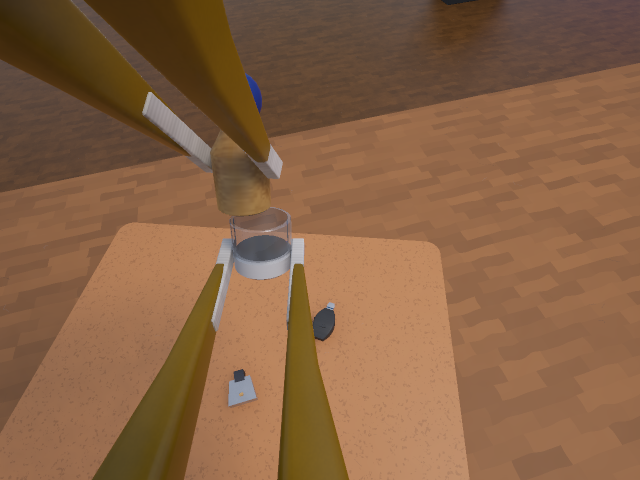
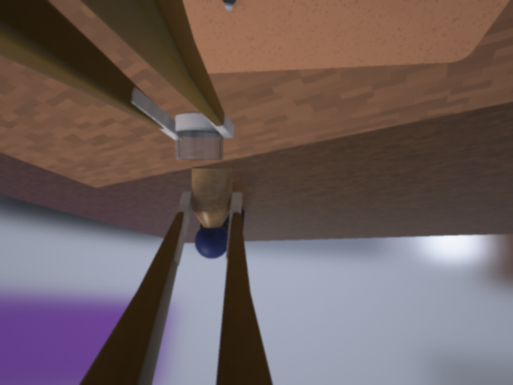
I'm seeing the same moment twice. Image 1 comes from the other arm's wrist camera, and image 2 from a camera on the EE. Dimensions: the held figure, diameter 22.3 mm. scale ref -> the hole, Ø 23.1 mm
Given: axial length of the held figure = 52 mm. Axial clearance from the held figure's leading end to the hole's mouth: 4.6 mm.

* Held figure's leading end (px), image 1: [244, 206]
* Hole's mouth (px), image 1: [260, 217]
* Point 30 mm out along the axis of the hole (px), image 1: [255, 146]
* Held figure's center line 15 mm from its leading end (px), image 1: [241, 171]
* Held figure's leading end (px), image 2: [212, 167]
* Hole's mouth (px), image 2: [200, 159]
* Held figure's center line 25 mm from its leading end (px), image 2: [212, 211]
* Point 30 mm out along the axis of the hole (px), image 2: [200, 212]
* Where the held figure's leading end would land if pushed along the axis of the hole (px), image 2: [212, 159]
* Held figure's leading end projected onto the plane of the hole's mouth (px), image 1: [245, 215]

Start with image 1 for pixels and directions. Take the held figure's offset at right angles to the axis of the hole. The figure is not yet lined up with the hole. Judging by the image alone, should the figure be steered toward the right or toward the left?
Toward the right

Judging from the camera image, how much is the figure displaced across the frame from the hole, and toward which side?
6 mm toward the left

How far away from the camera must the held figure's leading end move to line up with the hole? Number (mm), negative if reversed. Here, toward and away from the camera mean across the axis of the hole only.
-3

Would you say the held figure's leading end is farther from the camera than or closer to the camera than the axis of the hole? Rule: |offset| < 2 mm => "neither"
Farther
